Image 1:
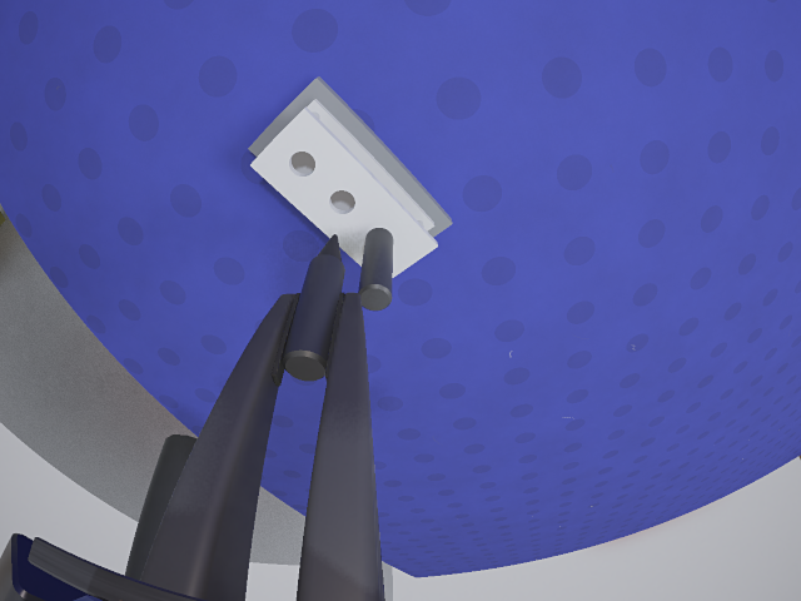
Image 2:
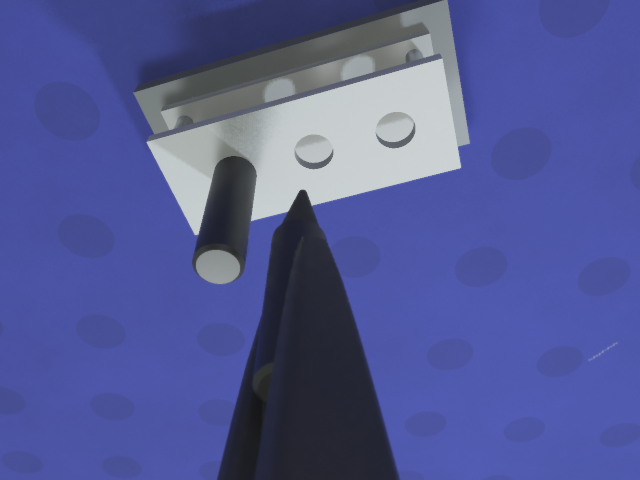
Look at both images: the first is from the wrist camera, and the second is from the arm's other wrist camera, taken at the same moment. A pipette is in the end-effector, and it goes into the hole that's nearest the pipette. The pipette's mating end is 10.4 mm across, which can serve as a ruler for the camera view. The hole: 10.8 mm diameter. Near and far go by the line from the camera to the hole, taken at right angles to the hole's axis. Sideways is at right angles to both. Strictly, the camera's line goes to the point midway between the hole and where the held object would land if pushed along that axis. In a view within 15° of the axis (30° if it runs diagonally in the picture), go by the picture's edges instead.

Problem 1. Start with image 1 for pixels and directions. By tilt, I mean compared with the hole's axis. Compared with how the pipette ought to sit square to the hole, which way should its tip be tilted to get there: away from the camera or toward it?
Away from the camera
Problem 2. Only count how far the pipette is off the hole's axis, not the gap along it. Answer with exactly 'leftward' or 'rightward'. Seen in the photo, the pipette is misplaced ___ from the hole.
rightward
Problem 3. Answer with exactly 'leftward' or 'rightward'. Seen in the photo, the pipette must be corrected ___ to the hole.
leftward
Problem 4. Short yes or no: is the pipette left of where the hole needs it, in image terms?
No
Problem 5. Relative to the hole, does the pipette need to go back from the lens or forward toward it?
Forward toward the lens, 3 mm.
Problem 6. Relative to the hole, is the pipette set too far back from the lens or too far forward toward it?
Too far back from the lens, 3 mm.
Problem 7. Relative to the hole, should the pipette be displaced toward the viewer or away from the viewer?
Toward the viewer
